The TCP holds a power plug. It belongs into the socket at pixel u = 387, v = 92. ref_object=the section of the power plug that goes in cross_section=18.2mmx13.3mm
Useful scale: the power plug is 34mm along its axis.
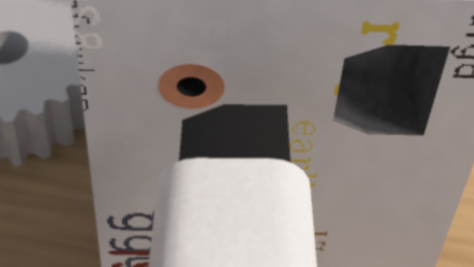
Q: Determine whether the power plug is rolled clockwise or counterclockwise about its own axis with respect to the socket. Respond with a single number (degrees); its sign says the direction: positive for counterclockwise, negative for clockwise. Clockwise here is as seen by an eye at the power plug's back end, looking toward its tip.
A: +2.3

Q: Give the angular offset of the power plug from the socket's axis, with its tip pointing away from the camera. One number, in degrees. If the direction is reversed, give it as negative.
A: +6.1
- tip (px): (234, 153)
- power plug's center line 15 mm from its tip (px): (233, 248)
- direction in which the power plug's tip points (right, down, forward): [0.01, -0.58, 0.82]
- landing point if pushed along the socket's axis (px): (234, 94)
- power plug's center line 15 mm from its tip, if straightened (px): (234, 256)
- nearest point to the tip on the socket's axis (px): (398, 151)
